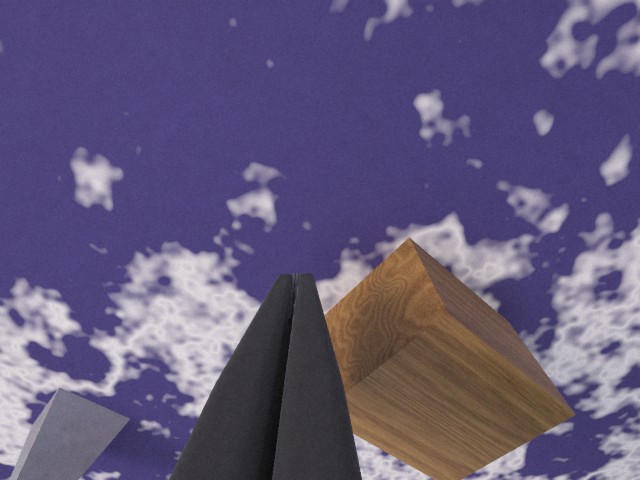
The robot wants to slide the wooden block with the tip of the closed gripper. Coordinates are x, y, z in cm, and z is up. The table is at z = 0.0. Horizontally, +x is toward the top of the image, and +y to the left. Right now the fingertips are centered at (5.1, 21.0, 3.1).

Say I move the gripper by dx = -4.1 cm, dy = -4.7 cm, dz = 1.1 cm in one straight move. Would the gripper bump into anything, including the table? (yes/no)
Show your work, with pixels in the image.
Path of the gripper's tip: (297, 299) to (456, 430)
Height above the table: 3.1 cm to 4.2 cm
After 1.6 cm, a finger hits the wooden block at (374, 421).
Answer: yes

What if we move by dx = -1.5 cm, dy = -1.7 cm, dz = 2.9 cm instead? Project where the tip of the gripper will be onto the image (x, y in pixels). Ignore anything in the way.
(372, 434)
